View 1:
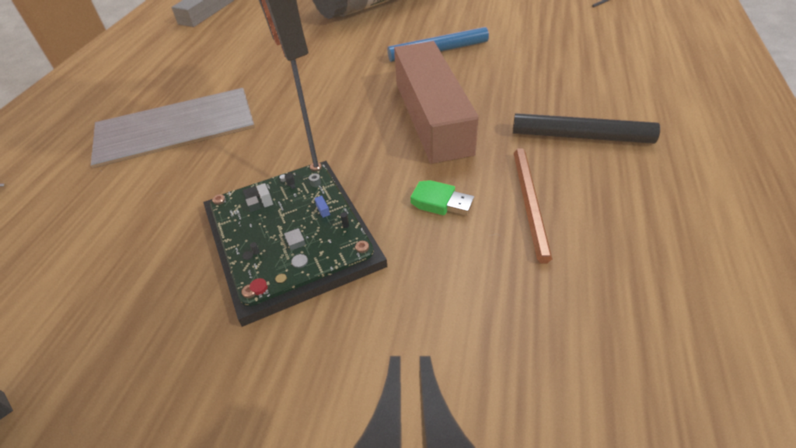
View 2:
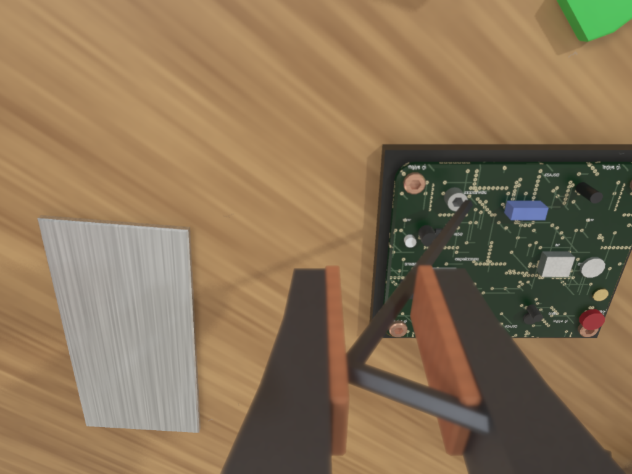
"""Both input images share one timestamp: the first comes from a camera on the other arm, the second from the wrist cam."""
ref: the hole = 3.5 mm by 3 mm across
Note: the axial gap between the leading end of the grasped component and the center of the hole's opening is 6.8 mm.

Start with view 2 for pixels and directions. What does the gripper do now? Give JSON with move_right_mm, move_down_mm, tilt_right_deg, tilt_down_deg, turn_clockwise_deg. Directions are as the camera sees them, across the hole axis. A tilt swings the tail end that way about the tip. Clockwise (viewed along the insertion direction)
{"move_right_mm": -0.5, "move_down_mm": 2.3, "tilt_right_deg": 29, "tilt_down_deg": 6, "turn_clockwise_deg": 0}
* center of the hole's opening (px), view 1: x=314, y=177
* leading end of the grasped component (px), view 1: x=316, y=167
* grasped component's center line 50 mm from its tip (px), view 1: x=295, y=73
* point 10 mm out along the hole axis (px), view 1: x=311, y=163
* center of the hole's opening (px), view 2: x=457, y=202
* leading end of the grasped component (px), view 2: x=467, y=204
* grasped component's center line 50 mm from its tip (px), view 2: x=418, y=271
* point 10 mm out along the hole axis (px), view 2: x=467, y=216
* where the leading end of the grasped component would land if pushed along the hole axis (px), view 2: x=460, y=195
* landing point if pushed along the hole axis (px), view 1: x=318, y=176
